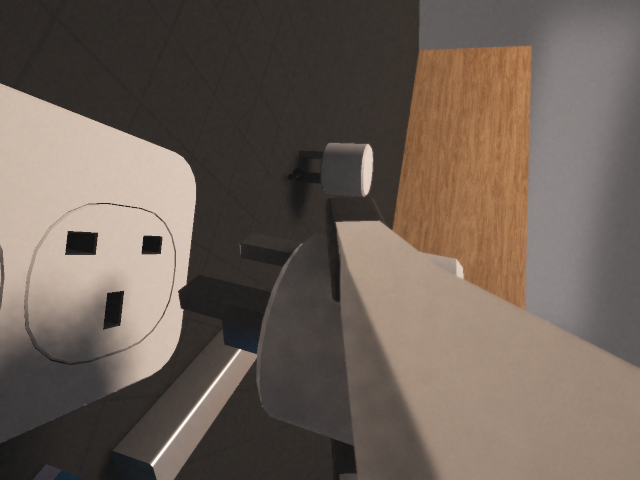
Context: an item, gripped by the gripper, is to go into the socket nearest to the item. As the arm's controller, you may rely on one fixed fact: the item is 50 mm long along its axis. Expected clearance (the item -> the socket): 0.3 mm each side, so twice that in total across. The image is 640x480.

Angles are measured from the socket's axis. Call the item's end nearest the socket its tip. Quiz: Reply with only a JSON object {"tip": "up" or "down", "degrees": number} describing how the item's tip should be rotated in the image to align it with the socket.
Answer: {"tip": "down", "degrees": 4}

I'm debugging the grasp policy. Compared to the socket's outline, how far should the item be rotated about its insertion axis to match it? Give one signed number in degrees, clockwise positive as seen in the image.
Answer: 26°
